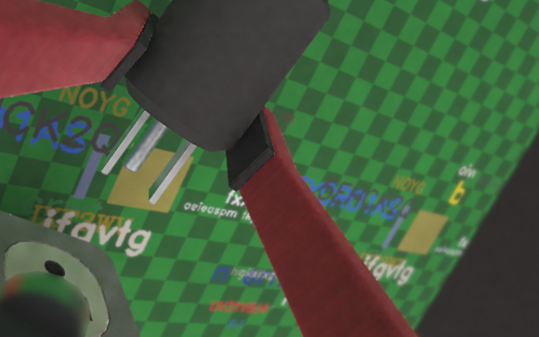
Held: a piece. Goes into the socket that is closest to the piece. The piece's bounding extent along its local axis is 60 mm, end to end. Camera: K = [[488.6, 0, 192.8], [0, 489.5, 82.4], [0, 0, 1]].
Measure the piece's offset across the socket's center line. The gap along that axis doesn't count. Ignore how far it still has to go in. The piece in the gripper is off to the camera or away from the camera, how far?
Away from the camera, 3.3 mm.

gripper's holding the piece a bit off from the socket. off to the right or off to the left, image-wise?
to the left

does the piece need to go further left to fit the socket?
no

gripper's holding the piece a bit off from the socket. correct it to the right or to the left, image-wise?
to the right
